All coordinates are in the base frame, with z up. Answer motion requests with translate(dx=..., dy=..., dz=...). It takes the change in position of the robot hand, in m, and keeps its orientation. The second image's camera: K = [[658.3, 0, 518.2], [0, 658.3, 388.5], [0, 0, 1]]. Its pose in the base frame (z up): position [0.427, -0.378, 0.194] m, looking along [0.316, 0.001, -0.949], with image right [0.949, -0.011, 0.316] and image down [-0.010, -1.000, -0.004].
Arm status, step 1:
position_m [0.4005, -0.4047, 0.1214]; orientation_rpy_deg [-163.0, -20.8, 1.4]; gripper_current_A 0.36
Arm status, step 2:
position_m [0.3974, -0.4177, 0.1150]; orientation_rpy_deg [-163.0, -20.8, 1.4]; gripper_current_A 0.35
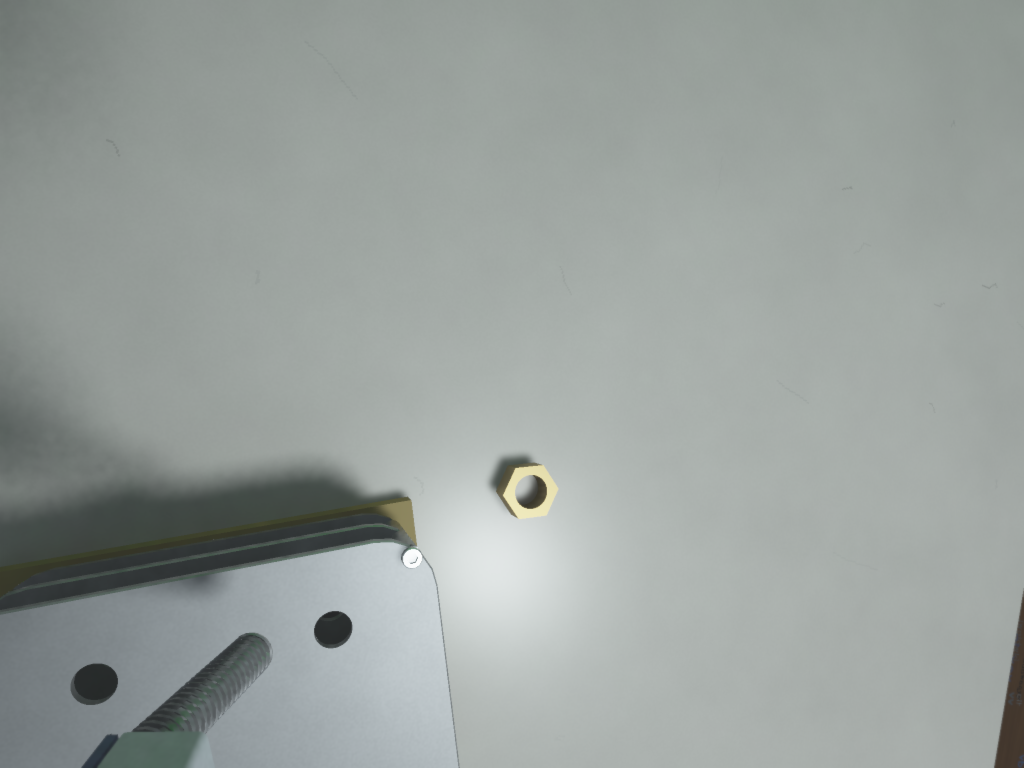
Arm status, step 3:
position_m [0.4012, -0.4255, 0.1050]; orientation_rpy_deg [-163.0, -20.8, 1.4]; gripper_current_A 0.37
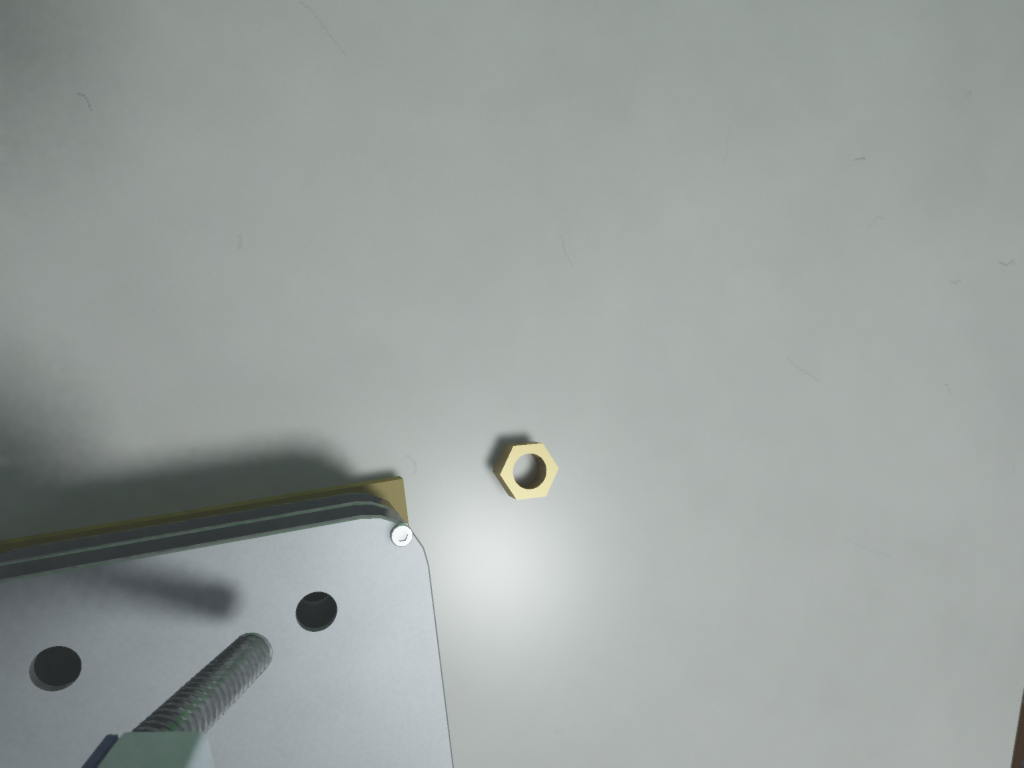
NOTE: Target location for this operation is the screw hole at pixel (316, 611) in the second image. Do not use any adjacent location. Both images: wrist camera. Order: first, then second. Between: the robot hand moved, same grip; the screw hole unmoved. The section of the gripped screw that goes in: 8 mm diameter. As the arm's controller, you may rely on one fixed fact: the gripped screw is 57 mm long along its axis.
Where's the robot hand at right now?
[0.4012, -0.4255, 0.1050]
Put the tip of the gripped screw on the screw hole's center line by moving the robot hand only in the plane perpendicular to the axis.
translate(dx=0.0117, dy=0.0009, dz=0.0000)
